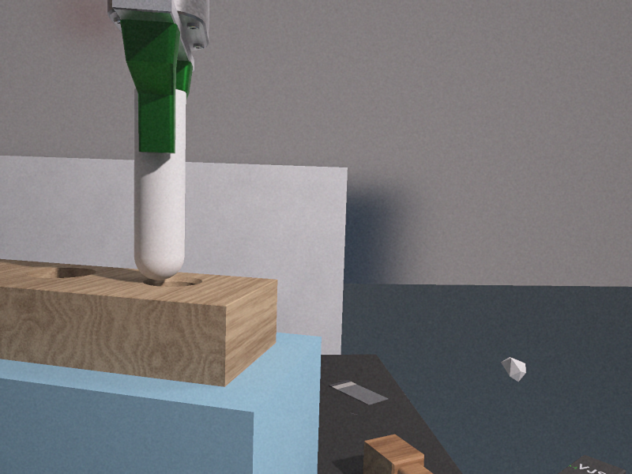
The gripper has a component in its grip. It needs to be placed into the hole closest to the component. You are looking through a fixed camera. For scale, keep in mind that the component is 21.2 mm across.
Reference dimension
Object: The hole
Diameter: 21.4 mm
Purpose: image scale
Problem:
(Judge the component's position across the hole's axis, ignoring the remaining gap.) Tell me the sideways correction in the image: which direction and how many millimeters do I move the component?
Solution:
Right, 5.8 mm
